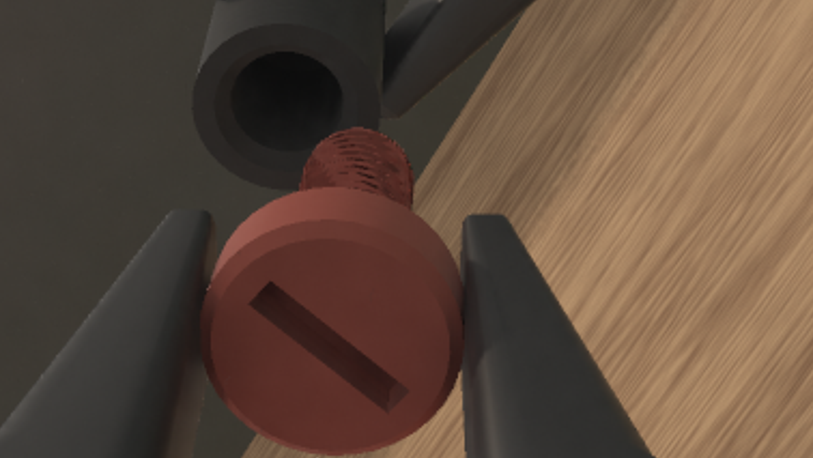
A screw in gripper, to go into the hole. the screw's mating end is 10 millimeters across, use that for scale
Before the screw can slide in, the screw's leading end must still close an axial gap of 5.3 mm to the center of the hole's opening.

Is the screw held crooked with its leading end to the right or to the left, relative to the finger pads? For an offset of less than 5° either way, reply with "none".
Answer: none
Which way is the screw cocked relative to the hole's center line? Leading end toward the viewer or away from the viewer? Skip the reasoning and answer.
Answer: Away
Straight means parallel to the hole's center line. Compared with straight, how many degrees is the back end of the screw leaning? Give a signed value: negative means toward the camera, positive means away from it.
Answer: -8°
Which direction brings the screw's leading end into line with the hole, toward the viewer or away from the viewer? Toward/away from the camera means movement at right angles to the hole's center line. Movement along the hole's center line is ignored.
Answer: Toward
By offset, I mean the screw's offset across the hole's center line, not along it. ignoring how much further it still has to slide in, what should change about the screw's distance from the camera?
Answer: make it closer
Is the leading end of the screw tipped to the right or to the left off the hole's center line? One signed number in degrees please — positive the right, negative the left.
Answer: 3
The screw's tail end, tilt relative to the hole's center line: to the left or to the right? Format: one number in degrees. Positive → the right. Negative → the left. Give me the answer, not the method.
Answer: -3
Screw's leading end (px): [359, 177]
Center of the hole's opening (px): [286, 109]
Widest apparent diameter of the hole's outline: 114 px
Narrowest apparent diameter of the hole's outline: 99 px
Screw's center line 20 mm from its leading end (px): [342, 273]
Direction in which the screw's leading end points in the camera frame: [0.04, -0.41, 0.91]
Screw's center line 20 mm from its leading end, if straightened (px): [350, 307]
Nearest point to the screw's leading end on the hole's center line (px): [282, 137]
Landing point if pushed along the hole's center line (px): [361, 148]
